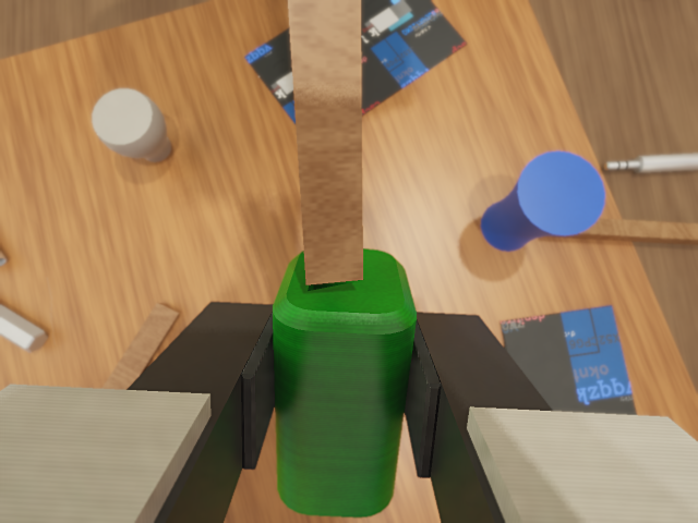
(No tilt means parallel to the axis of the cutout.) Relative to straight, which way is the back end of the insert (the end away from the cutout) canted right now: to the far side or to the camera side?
Far side
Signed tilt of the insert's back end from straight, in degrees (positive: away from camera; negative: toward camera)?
+2°
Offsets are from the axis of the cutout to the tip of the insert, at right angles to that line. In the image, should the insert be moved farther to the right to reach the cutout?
No
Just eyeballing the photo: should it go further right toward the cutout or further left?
It should go further left.
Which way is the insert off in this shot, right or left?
It's off to the right.
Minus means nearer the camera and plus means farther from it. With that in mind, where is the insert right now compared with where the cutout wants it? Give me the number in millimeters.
-6 mm
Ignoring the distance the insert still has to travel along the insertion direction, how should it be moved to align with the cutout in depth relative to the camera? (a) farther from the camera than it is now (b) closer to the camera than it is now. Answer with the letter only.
a
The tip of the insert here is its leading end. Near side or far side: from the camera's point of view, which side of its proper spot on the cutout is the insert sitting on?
Near side
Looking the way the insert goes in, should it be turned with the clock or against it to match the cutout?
Against it
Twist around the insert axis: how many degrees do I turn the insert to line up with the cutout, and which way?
19°, counterclockwise
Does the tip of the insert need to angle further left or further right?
Further left
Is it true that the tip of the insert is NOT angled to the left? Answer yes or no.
yes
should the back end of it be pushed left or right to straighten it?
right
